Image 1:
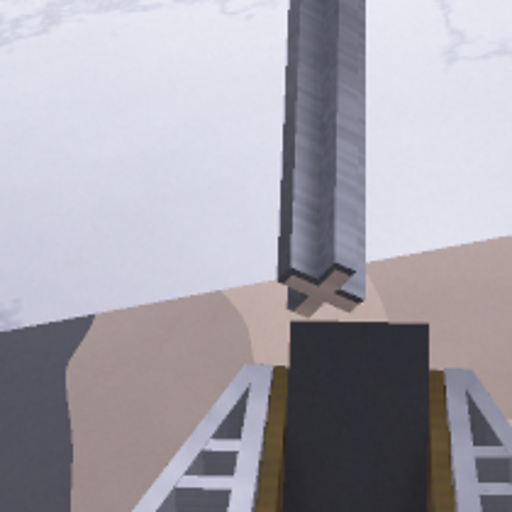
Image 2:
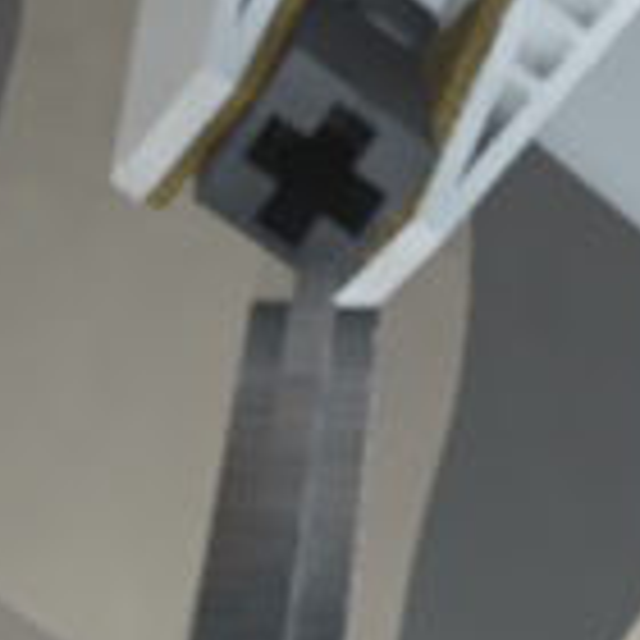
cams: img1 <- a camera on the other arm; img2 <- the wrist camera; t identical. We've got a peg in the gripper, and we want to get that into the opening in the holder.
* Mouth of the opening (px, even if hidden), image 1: (358, 354)
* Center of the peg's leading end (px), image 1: (321, 294)
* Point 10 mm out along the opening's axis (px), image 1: (360, 269)
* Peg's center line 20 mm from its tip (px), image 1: (324, 158)
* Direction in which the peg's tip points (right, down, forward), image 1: [0.00, 0.86, -0.52]
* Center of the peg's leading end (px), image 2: (315, 317)
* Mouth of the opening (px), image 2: (315, 176)
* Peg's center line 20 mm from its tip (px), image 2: (297, 447)
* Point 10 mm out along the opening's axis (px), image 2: (317, 213)
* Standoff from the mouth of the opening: 10.5 mm
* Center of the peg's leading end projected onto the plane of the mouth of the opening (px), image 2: (313, 274)
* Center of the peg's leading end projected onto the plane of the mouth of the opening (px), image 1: (318, 381)

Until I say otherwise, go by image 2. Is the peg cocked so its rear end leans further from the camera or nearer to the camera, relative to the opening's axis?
Further

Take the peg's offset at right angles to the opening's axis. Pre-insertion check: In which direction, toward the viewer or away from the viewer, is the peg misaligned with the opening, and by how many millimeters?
Away from the viewer, 7.3 mm

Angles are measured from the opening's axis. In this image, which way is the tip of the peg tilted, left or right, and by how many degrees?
Right, 5 degrees

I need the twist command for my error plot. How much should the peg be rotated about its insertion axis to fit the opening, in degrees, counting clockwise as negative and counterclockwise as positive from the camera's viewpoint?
-33°

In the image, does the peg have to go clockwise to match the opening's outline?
Yes.
